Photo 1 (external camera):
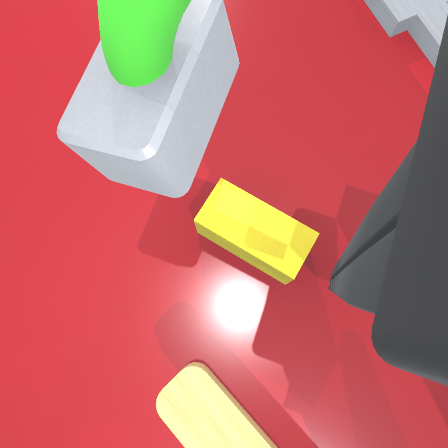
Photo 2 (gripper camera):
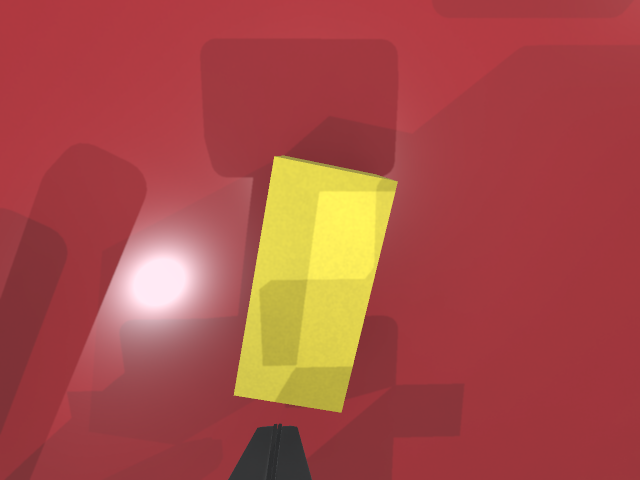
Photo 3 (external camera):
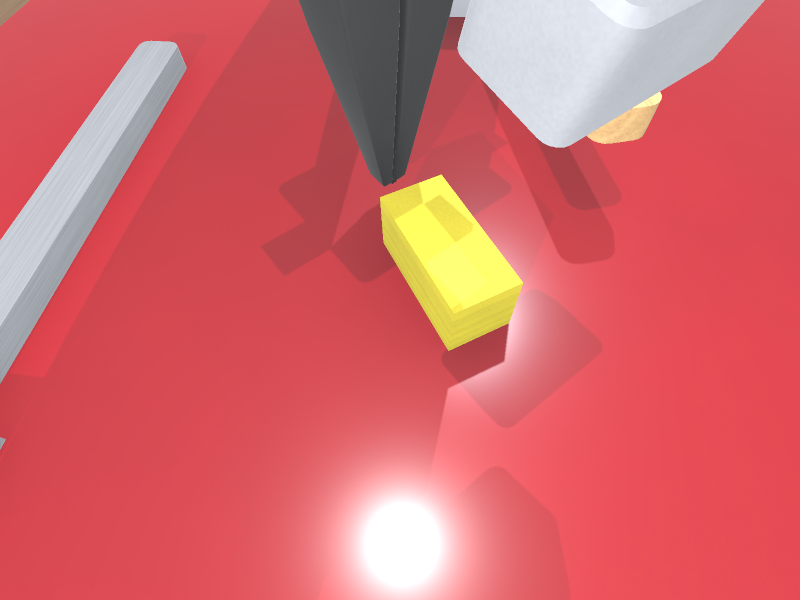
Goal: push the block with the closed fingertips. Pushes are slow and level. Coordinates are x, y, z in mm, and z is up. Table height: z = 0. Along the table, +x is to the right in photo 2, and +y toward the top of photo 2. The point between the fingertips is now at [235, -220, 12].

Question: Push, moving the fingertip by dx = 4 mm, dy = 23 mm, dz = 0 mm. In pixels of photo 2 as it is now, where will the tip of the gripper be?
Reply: [290, 360]

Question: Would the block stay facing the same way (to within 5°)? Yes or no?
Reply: Yes
